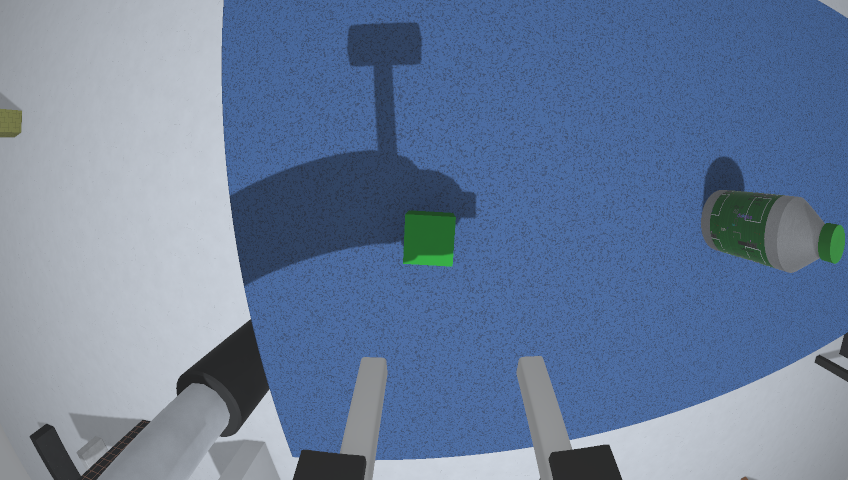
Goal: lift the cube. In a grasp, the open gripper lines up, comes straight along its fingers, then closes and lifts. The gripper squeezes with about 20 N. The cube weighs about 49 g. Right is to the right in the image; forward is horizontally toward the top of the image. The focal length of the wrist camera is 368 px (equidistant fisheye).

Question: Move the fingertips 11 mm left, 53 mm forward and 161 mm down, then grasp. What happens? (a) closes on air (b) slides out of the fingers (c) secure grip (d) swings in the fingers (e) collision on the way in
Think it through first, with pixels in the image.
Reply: Open fingertips: (397, 208) and (464, 208)
Their height above the table: 12 mm
Way in: clear.
The fingers overlap it by 28 mm from their tips.
Width at the pads: 37 mm
Once gripped, the pads press on it head-on.
Weight: about 49 g
Center of mass: (429, 236)
The pads can hold that.
Answer: c

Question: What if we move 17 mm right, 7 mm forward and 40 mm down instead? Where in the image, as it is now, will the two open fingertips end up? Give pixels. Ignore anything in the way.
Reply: (428, 316) and (532, 315)

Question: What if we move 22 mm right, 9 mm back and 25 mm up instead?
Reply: (440, 417) and (581, 408)
